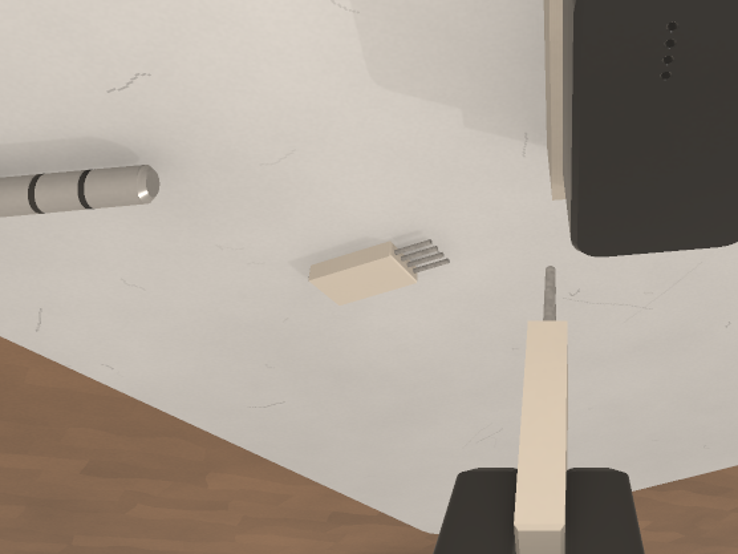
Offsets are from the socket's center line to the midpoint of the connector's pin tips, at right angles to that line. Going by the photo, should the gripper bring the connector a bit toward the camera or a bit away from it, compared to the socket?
A bit toward the camera, 9.1 mm.

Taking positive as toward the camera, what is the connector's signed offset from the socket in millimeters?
-9.1 mm

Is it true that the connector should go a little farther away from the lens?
No

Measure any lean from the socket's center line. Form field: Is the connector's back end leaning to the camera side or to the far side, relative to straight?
The back end leans 14° to the camera side.

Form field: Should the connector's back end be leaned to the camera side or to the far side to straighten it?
The back end should be leaned 14° to the far side.

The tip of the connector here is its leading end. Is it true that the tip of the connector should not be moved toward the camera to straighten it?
No

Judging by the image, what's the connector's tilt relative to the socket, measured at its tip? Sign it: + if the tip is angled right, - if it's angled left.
4°

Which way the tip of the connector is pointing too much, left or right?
It points too much to the right.

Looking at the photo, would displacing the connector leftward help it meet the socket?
No
